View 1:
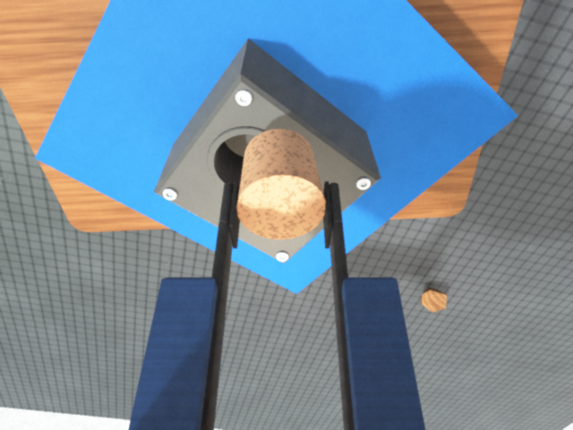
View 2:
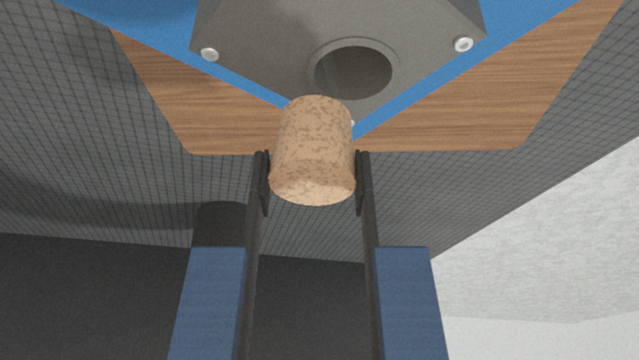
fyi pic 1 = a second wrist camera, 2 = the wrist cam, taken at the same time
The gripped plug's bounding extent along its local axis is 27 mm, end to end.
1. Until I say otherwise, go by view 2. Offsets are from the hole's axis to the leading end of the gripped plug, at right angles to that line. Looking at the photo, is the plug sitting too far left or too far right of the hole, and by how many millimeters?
Too far left, 13.0 mm
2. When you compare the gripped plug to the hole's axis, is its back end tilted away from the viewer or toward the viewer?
Toward
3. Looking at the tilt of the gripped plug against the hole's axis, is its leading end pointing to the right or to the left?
Right
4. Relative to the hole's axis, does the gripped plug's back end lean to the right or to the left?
Left
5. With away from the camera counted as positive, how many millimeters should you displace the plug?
-9.7 mm
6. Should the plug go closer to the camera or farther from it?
Closer
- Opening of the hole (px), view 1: x=248, y=164
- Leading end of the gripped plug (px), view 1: x=279, y=158
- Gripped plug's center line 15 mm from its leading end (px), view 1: x=280, y=185
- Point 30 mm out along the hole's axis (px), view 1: x=242, y=212
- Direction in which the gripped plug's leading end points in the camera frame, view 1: [-0.05, -0.70, 0.71]
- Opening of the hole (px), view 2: x=352, y=75
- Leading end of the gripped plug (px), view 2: x=316, y=120
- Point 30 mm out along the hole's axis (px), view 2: x=355, y=149
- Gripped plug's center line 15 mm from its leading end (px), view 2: x=313, y=154
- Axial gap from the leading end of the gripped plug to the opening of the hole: 11.7 mm
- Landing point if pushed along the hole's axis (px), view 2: x=316, y=94
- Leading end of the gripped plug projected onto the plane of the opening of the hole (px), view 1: x=279, y=142
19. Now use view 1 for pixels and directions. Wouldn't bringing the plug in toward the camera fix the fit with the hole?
No
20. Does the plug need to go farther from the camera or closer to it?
Farther from the camera, by 11.4 mm.
